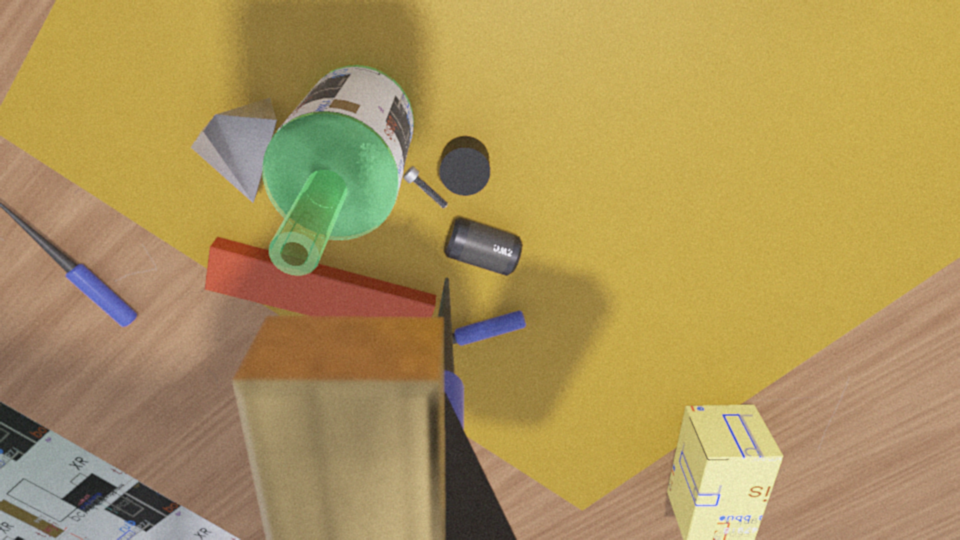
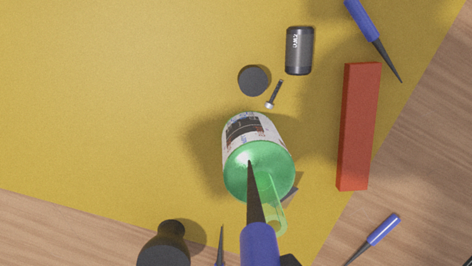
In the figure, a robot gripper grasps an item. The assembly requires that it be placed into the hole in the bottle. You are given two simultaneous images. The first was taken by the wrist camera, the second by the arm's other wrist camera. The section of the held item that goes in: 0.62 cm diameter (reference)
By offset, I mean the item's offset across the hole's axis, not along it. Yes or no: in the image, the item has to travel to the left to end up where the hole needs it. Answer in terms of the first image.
Yes

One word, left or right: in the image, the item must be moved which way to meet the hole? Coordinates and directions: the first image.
left

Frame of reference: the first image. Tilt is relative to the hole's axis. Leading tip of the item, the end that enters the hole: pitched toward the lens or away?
Away

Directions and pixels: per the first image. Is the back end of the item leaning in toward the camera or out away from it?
toward
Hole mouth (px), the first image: (294, 254)
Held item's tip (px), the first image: (446, 279)
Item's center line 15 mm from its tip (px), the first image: (445, 308)
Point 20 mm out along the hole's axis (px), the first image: (275, 292)
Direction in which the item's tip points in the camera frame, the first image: [-0.02, -0.48, 0.88]
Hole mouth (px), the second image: (273, 226)
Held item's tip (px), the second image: (249, 161)
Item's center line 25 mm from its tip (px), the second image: (252, 194)
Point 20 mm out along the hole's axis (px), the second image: (281, 255)
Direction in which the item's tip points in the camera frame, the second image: [-0.01, -0.37, 0.93]
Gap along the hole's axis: 11.2 mm
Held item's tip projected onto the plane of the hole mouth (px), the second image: (246, 150)
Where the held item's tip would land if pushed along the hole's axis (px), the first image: (448, 258)
